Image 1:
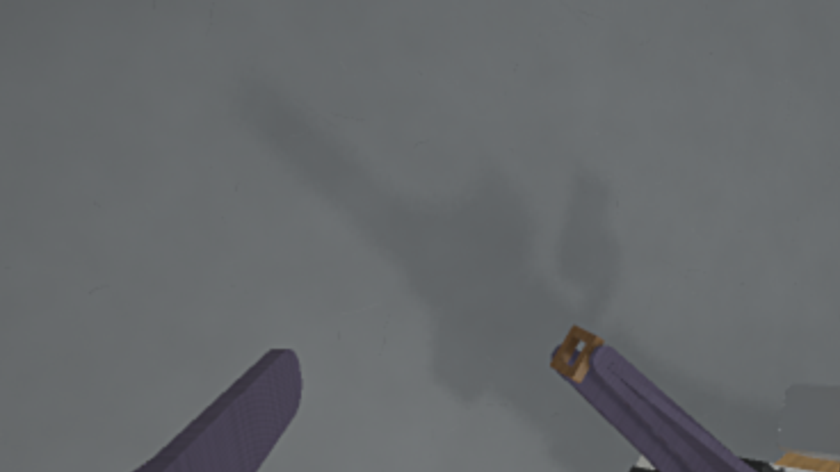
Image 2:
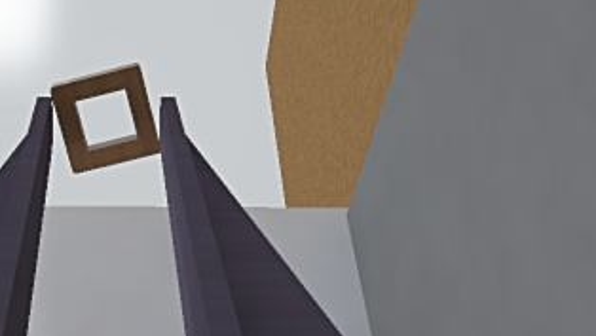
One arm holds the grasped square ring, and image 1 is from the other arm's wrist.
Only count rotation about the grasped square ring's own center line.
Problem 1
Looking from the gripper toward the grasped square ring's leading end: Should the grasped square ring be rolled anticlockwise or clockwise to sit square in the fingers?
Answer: clockwise
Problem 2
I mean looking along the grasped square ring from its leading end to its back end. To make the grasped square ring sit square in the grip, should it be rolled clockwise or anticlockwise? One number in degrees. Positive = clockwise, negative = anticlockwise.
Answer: -15
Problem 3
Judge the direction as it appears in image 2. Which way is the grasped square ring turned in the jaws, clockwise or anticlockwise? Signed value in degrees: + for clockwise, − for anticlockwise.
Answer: -15
